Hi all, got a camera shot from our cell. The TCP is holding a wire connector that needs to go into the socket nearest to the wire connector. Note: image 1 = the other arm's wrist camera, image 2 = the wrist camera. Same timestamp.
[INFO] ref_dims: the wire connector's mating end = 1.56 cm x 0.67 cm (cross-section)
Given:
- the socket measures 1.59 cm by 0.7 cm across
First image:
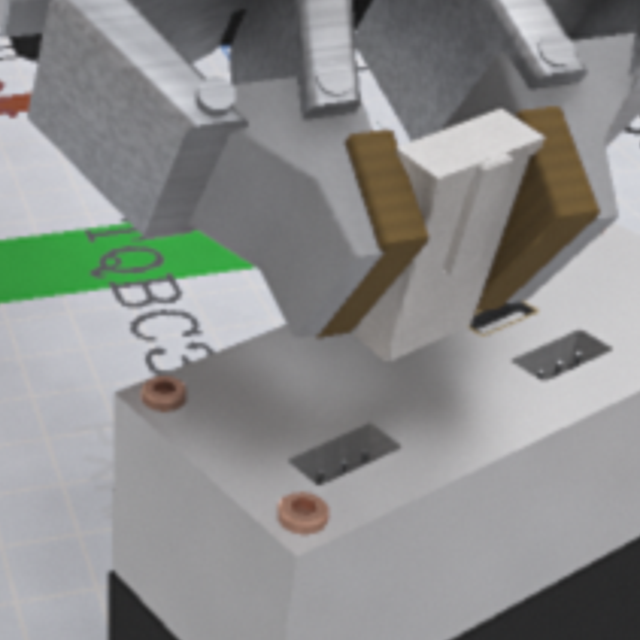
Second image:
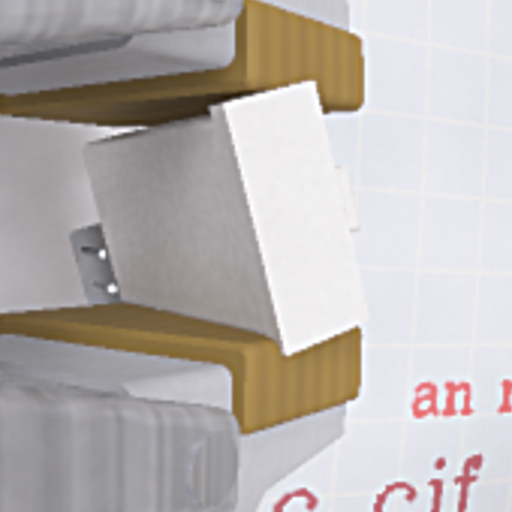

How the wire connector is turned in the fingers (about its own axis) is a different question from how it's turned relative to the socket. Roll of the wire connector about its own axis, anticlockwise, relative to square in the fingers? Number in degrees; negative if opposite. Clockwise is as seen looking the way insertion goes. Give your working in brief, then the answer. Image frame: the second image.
Across its tip, its midline runs from (110, 136) to (152, 293)
Square in the fingers, that would run from (132, 133) to (131, 297)
So it's rolled about 17° anticlockwise
Final answer: 17

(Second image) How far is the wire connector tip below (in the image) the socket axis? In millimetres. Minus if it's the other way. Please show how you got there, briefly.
Tip at (131, 215), socket at (115, 290)
Gap along the axis ≈ 17.5 mm
Pushed straight in, it lands at (92, 212)
Its miss has a component of 77.6 px toward the top of the picture
Scale that way ≈ 8.73 px/mm
Offset = 77.6 / 8.73 = 8.9 mm
Final answer: -8.9

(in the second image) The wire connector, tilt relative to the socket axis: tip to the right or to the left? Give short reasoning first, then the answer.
Tip at (131, 215)
20 mm back along its center line: (232, 216)
If it were straight, that would be at (200, 220)
The difference has a component of 32.9 px to the right
At about 12.52 px/mm, that's 32.9 / 12.52 = 2.6 mm
Its back end leans asin(2.6 / 20) = 7° that way, so its tip points to the left
Final answer: Left
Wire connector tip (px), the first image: (412, 330)
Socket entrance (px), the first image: (345, 453)
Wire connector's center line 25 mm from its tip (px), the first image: (461, 174)
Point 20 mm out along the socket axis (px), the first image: (364, 337)
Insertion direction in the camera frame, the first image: [0.03, 0.74, 0.67]
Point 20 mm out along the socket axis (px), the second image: (165, 310)
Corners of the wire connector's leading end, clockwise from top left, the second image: (78, 145), (142, 127), (182, 282), (121, 303)
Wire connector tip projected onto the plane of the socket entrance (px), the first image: (393, 431)
